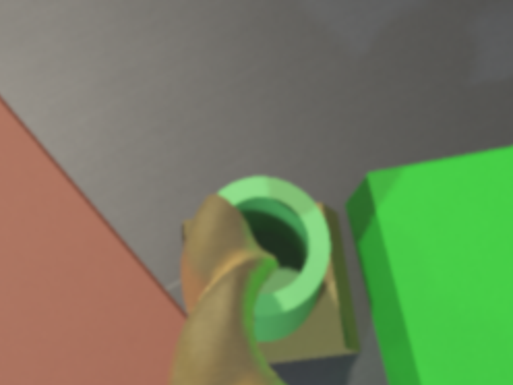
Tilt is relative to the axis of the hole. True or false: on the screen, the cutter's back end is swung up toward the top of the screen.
False
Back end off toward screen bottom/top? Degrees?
Toward screen bottom, 33°
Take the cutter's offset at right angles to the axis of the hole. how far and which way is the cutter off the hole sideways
3.9 mm left
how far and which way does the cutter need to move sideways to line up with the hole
3.9 mm right
